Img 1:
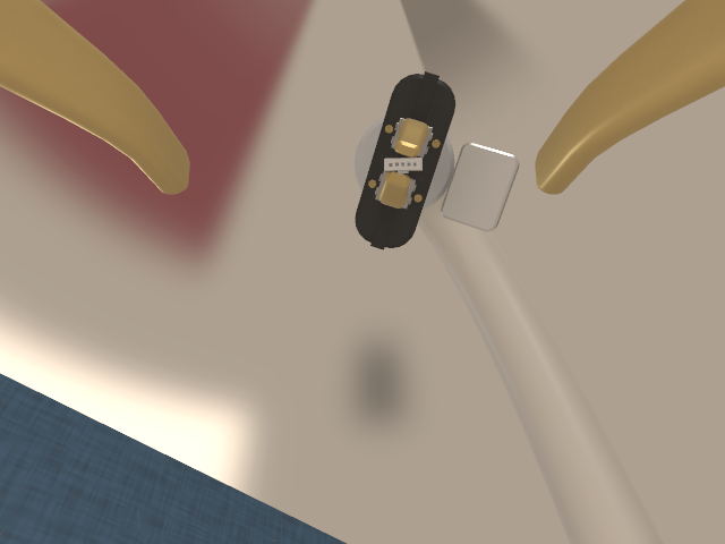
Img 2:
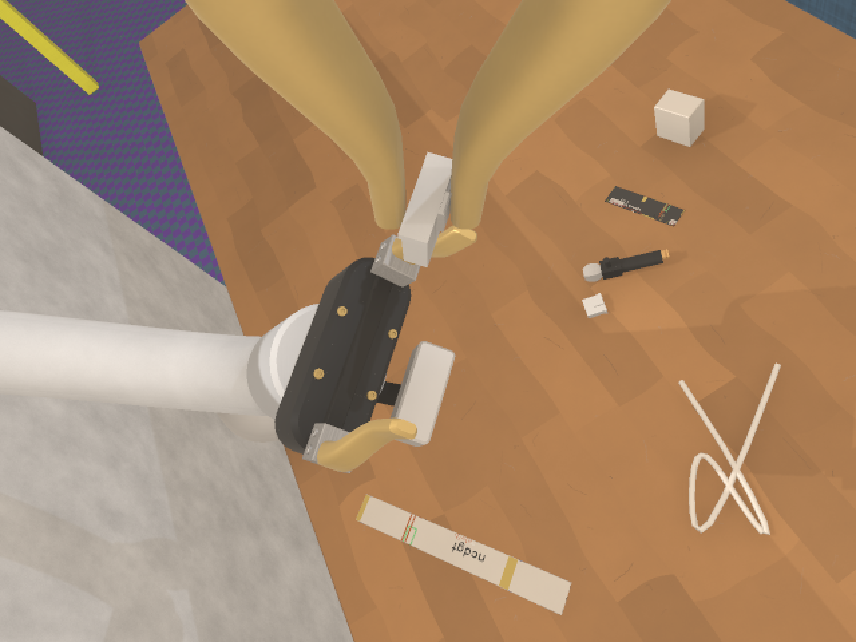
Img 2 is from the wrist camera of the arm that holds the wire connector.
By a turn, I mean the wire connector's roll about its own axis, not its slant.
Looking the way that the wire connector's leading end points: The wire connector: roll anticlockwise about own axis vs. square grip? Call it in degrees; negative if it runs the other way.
-18
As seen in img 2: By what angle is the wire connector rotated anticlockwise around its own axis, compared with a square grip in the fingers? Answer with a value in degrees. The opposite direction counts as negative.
-18
